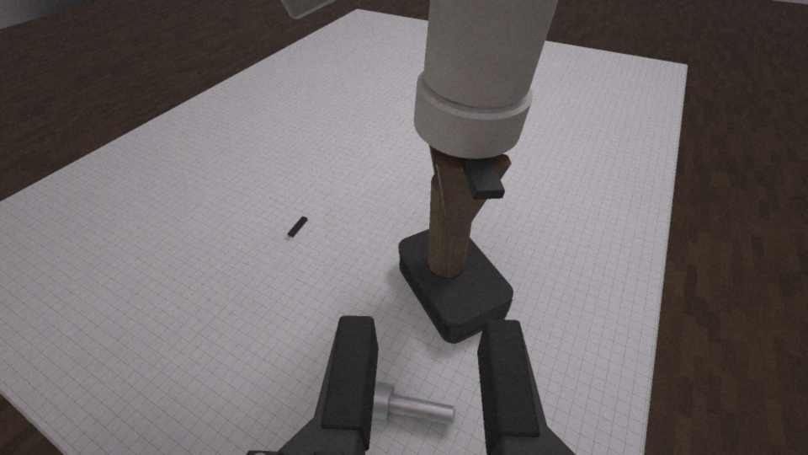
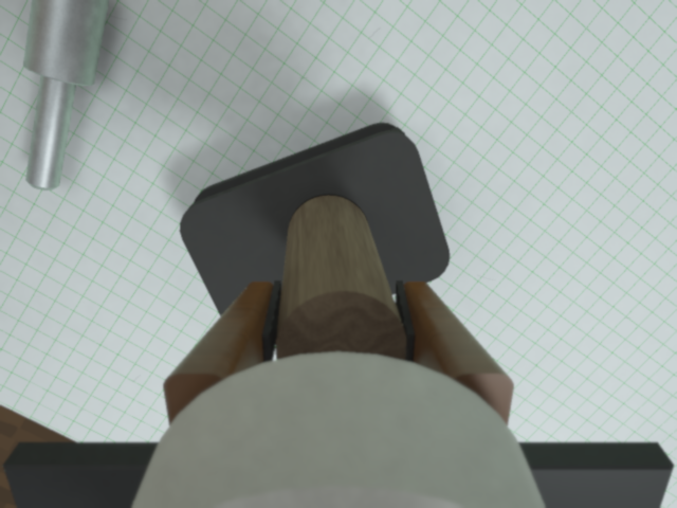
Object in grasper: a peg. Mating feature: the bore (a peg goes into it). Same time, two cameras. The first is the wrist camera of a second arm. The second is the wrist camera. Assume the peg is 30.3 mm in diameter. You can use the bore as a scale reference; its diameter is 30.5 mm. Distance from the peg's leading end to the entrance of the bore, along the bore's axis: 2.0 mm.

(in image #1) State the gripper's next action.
It's lined up and straight, so guide it straight in.
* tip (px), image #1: [446, 262]
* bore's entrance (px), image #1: [446, 263]
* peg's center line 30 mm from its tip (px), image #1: [449, 237]
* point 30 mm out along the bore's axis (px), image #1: [448, 239]
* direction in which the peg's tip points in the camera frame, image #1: [0.02, 0.69, 0.72]
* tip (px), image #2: [328, 235]
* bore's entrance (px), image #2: [328, 233]
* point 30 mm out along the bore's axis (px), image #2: [332, 262]
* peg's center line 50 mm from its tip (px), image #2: [334, 290]
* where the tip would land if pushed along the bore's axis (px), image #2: [328, 233]
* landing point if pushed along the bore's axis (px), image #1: [446, 263]
